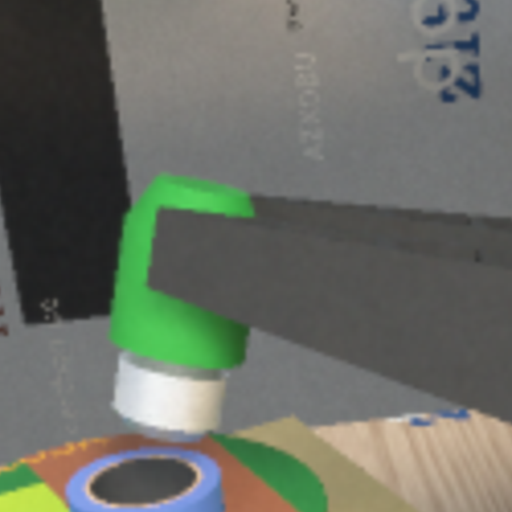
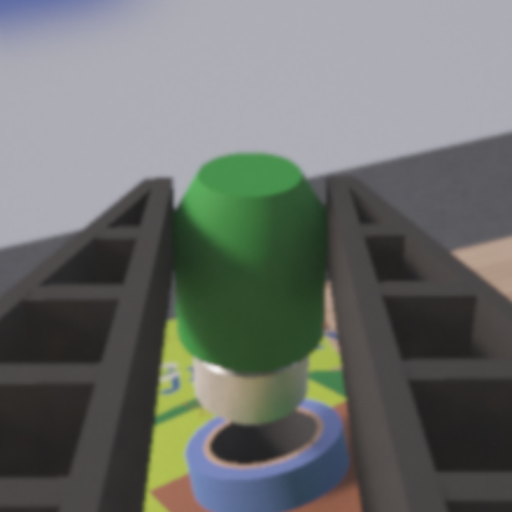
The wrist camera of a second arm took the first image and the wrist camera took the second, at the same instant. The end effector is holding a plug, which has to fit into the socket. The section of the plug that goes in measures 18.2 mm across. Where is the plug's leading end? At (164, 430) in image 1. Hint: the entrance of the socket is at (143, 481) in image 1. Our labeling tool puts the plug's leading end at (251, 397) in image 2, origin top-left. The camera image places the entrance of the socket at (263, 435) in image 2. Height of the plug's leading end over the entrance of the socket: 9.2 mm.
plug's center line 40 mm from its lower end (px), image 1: (202, 186)
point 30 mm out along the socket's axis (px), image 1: (116, 313)
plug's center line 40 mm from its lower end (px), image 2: (249, 173)
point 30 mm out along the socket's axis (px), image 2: (227, 267)
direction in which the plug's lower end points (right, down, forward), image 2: [0.00, 0.91, 0.42]
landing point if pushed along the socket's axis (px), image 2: (263, 449)
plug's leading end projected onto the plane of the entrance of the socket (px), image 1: (171, 480)
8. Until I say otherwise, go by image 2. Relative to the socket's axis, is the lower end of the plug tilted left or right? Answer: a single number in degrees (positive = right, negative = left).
-9
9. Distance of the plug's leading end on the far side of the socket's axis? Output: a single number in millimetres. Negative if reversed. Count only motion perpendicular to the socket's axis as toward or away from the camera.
-4.9
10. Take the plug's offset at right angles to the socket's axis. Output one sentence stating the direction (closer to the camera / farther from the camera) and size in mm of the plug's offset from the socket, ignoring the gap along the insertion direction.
The plug is 4.9 mm closer to the camera.
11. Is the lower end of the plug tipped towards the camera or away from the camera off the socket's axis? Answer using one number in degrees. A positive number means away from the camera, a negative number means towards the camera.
17
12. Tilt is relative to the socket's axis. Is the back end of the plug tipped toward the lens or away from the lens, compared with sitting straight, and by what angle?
Toward the lens, 17°
